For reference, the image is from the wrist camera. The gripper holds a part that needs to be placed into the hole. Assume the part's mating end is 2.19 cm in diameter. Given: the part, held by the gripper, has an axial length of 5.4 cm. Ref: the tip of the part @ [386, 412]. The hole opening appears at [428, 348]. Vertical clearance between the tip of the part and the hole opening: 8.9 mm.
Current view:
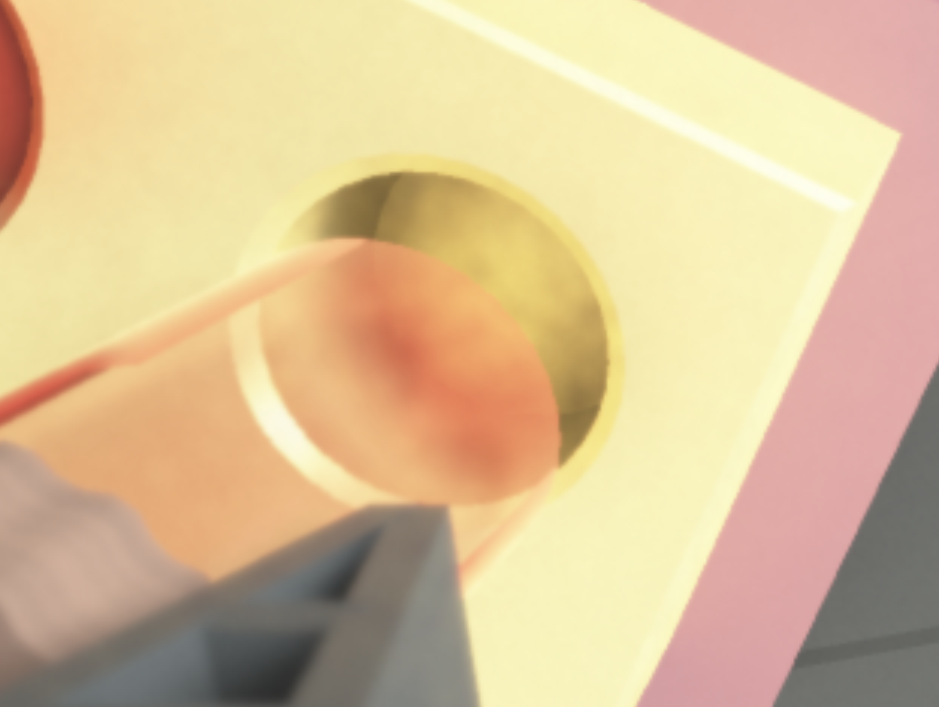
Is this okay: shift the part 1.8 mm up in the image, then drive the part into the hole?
Not yet. Tilt the part's tail end 3.6 degrees right, pivoting on its tip. Then make that move, and guide it straight in.
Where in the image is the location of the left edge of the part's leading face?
[226, 411]
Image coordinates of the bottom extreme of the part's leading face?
[410, 561]
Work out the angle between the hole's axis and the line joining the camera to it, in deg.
22.7 degrees
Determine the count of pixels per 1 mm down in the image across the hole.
15.1
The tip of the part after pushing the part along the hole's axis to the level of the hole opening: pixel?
[431, 375]
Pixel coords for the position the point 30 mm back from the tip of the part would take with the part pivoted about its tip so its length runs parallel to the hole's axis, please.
[174, 584]
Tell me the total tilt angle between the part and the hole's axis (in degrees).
3.9 degrees
